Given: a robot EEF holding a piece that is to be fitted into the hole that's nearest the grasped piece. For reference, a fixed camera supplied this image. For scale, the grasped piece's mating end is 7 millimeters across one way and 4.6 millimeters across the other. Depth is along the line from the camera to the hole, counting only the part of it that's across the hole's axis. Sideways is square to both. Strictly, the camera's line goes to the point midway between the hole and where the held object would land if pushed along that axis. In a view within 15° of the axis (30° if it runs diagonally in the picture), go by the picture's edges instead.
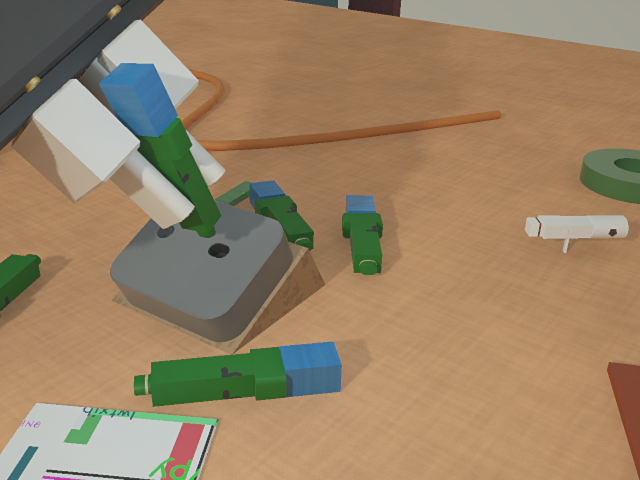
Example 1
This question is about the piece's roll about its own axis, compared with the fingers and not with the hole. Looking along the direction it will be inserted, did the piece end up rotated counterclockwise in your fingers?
Yes
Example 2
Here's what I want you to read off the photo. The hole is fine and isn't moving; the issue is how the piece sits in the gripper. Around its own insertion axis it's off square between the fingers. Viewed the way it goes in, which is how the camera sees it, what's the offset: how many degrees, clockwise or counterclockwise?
6 degrees counterclockwise
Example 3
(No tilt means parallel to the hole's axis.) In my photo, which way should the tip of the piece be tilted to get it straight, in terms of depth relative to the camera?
Away from the camera
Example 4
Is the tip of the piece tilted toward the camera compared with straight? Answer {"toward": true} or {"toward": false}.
{"toward": true}
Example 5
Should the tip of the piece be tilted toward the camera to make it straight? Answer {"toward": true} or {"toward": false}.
{"toward": false}
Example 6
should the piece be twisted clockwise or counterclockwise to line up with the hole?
clockwise
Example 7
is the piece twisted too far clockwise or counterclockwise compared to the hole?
counterclockwise
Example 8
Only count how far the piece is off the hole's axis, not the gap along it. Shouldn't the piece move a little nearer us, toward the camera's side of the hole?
No
